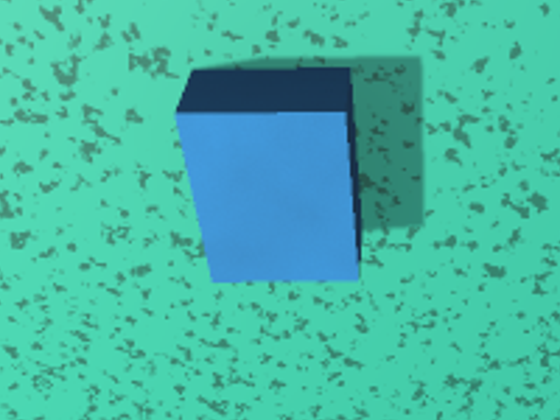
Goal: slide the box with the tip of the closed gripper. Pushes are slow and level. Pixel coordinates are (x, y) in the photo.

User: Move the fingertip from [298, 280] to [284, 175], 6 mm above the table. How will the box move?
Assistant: It slides along with almost no turn.

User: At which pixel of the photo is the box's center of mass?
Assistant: [278, 178]

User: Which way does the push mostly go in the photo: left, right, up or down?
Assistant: up
